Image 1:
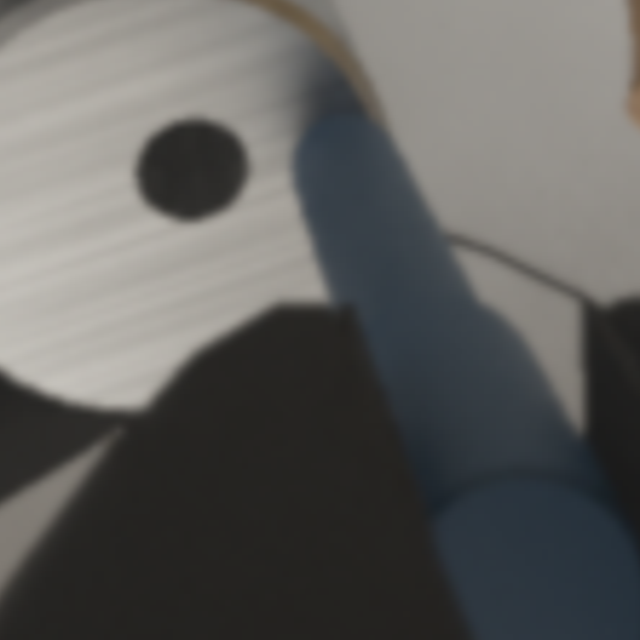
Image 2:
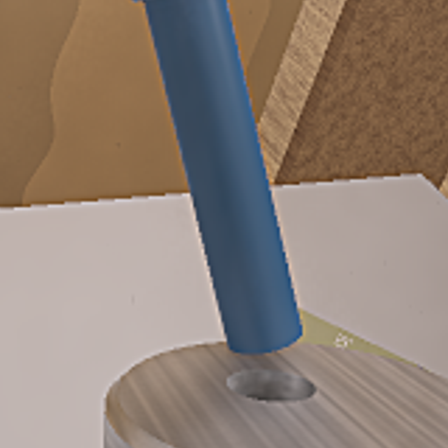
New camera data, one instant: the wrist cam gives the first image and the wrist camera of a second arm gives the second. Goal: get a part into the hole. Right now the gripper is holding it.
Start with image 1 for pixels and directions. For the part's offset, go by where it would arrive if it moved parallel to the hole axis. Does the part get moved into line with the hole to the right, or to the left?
left
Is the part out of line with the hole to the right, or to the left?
right
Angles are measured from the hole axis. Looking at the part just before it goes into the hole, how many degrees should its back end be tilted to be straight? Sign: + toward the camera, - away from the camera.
-16°
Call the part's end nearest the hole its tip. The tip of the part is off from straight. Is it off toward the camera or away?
away
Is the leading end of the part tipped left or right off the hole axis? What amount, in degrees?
right, 1°
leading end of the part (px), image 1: (347, 171)
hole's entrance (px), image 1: (192, 170)
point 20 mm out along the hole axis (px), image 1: (226, 301)
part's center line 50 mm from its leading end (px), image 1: (440, 395)
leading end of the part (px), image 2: (264, 337)
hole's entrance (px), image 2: (270, 385)
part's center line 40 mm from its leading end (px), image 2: (199, 61)
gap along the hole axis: 1.7 mm
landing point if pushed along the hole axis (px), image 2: (264, 348)
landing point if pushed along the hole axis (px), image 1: (343, 161)
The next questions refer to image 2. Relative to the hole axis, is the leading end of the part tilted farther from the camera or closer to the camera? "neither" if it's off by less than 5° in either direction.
farther
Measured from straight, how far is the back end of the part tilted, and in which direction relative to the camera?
7°, toward the camera
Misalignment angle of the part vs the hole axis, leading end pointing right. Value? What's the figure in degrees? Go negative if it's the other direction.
15
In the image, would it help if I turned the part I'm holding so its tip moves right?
No
